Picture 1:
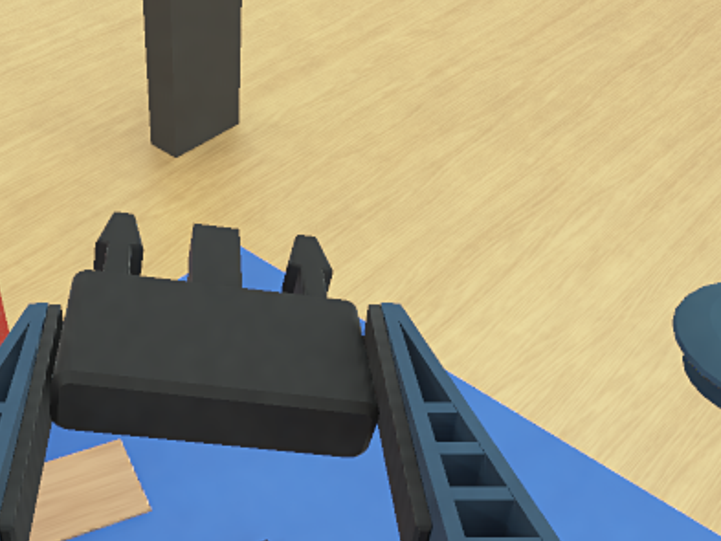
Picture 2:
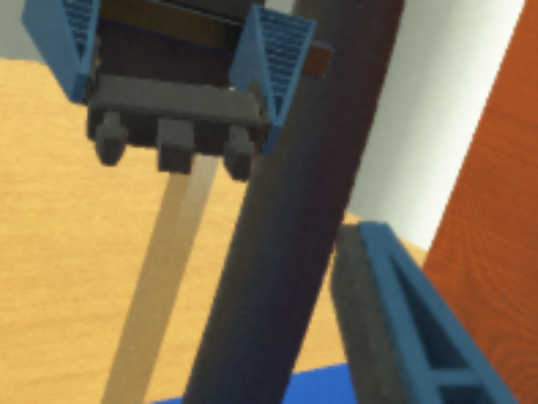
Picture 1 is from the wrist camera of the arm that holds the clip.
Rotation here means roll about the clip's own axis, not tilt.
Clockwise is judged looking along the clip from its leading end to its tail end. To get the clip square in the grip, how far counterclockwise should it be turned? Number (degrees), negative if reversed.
-8
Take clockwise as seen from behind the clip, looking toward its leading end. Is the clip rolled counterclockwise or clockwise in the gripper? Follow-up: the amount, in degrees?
8° clockwise
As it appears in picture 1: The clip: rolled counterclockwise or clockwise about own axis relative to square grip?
Clockwise
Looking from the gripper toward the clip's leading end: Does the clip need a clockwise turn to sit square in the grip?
No
